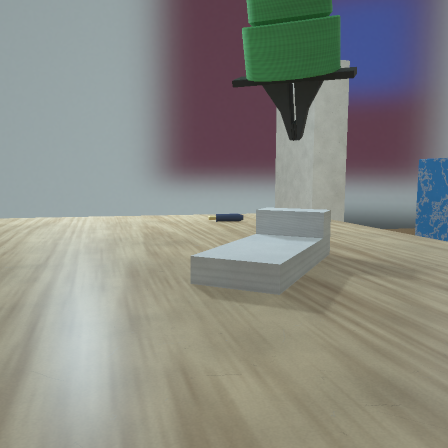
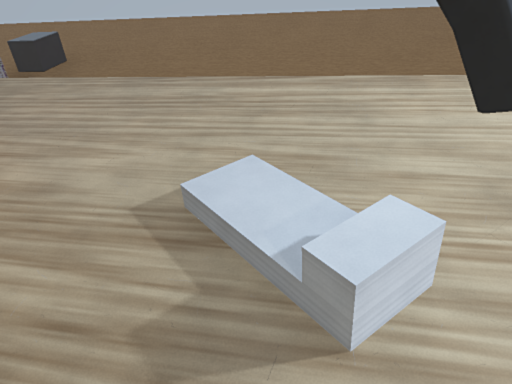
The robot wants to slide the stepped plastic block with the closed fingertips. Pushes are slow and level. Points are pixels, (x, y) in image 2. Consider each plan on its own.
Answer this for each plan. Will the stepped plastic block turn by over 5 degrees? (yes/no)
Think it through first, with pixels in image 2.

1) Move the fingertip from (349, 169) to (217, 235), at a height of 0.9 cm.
Center of mass: (302, 231)
Looking along the push, its line passes 3.1 cm right of the center of mass.
Pushing on the right turns it counterclockwise.
Answer: yes

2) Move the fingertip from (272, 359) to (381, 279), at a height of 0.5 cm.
Center of mass: (302, 231)
Looking along the push, its line passes 4.4 cm right of the center of mass.
Pushing on the right turns it counterclockwise.
Answer: yes

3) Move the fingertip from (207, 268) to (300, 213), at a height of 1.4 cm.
Center of mass: (302, 231)
Looking along the push, its line passes 1.0 cm left of the center of mass.
Pushing on the left turns it clockwise.
Answer: yes

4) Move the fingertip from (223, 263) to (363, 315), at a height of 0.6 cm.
Center of mass: (302, 231)
Looking along the push, its line passes 3.3 cm right of the center of mass.
Pushing on the right turns it counterclockwise.
Answer: yes

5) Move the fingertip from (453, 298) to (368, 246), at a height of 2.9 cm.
Center of mass: (302, 231)
Looking along the push, its line passes 0.1 cm left of the center of mass.
That leaves almost no lever to turn it.
Answer: no
